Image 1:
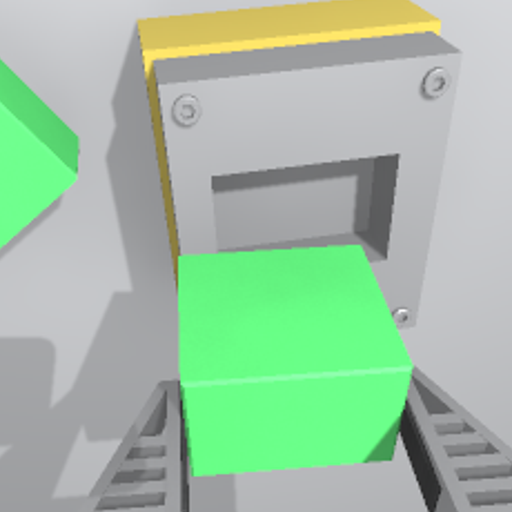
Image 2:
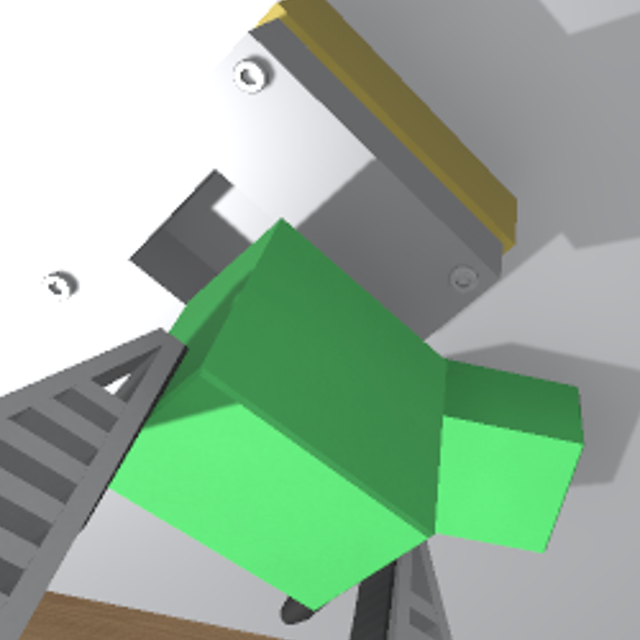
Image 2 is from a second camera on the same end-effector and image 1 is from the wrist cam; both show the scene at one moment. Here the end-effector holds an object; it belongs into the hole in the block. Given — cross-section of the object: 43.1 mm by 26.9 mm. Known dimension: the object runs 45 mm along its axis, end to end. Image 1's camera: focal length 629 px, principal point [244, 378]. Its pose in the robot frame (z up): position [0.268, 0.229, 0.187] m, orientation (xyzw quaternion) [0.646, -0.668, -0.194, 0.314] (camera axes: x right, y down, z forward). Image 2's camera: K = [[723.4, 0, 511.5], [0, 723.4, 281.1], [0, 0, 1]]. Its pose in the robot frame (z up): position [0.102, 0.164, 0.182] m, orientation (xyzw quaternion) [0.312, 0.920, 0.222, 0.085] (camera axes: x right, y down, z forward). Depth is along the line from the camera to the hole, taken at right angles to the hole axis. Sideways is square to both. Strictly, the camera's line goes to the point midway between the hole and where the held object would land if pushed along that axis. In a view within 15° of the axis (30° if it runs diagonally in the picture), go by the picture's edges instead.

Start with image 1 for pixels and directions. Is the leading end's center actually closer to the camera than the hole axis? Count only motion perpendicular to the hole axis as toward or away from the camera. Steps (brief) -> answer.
Image 1: leading end at [269, 295], hole at [305, 221]
Image 2: leading end at [322, 330], hole at [259, 289]
Let g be the gap along the axis, d the offset away from image 1's camera, and s the offset to the right in image 1
s ≈ -15.5 mm
In image 1 it looks 11.8 mm out along the axis: 0.53 g + 0.84 d + 0.07 s = 11.8
In image 2 it looks 0.2 mm out along the axis: 0.56 g - 0.82 d + 0.13 s = 0.2
Solving: g = 13.7 mm, d = 6.7 mm
So: no

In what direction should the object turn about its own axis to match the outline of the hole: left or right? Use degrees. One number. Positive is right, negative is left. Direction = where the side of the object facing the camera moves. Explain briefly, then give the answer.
Across its leading end, its midline runs from [185, 301] to [351, 290]
Matched to the hole, that would run from [185, 303] to [351, 288]
So it's rolled about 2° right
So: -2

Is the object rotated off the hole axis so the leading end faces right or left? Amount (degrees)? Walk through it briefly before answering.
Leading end at [269, 295]
30 mm back along its center line: [285, 376]
If it were straight, that would be at [296, 375]
The difference has a component of 10.6 px left
At about 4.67 px/mm, that's 10.6 / 4.67 = 2.3 mm
Its rear end leans asin(2.3 / 30) = 4° that way, so its leading end points right
So: 4° right

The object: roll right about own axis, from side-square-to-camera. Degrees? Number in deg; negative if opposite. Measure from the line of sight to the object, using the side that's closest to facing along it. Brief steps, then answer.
Across its leading end, its midline runs from [185, 301] to [351, 290]
Square to the camera, that would run from [187, 312] to [351, 278]
So it's rolled about 10° right
So: 10
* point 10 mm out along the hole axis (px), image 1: [315, 241]
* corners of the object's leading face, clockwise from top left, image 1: [180, 256], [356, 245], [346, 330], [189, 341]
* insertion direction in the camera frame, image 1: [-0.17, -0.66, 0.73]
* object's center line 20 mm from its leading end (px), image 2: [300, 396]
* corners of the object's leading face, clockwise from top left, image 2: [194, 300], [283, 220], [442, 358], [355, 422]
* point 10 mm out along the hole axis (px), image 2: [243, 313]
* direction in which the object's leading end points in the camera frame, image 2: [-0.04, -0.51, 0.86]
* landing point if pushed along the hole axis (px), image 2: [338, 297]
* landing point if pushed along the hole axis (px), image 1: [258, 266]
